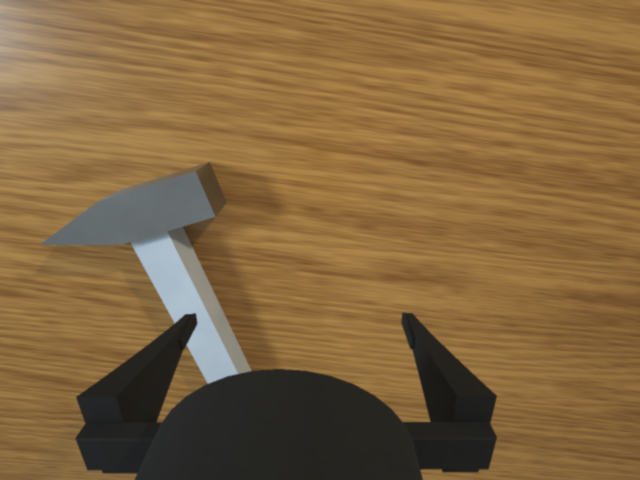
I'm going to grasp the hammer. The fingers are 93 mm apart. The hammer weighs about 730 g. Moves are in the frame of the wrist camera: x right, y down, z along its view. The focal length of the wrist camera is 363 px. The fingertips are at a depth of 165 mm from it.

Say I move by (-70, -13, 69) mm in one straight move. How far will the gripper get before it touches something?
All the way
